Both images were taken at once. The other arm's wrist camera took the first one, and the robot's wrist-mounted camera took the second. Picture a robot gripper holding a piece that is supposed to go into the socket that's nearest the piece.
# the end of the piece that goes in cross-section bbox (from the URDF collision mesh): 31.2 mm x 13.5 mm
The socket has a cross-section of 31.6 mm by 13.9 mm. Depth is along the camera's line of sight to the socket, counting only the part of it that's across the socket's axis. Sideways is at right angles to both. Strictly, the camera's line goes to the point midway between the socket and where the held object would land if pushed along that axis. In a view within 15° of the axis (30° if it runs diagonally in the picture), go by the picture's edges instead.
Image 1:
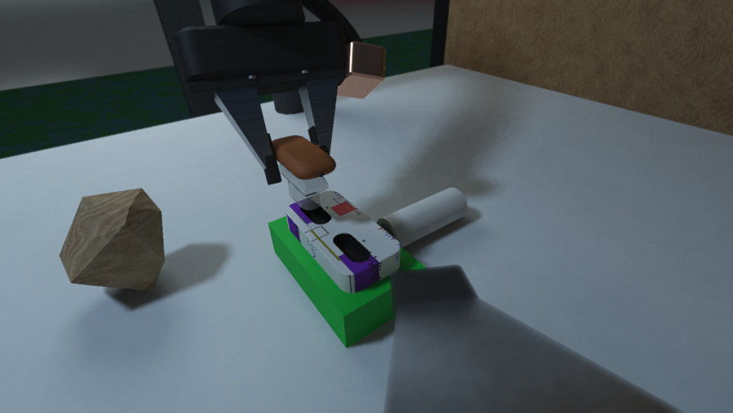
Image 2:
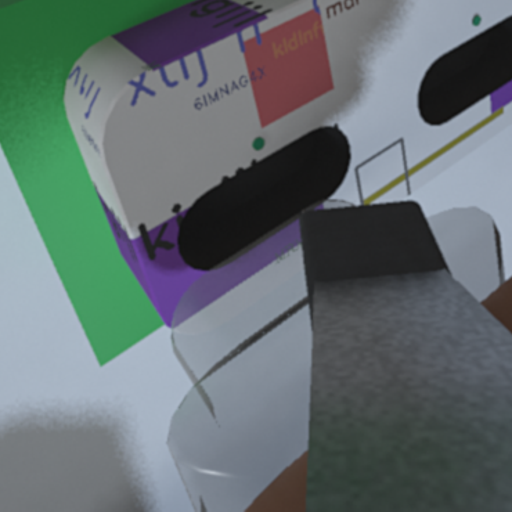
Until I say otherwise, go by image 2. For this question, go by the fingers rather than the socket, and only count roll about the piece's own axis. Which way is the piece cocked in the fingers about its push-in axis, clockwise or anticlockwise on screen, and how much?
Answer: anticlockwise, 8°
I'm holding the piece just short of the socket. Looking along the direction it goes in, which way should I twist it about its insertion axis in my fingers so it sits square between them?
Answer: Clockwise
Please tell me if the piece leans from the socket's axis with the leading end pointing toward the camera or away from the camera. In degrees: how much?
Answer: away, 2°
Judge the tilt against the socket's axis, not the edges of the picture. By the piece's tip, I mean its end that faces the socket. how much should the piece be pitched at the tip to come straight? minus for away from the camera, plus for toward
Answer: +2°
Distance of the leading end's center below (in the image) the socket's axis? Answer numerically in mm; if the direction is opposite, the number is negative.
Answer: 7.9
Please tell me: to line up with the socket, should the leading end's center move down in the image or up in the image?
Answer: up
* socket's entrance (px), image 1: (315, 212)
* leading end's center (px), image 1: (304, 199)
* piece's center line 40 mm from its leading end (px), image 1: (299, 147)
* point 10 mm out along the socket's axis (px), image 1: (313, 201)
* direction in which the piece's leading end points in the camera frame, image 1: [-0.01, 0.84, 0.55]
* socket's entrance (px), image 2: (271, 196)
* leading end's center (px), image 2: (270, 275)
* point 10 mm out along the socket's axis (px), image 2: (311, 231)
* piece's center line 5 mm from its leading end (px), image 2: (291, 296)
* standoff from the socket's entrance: 8.9 mm
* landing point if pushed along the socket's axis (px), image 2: (237, 239)
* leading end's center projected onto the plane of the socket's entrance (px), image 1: (306, 209)
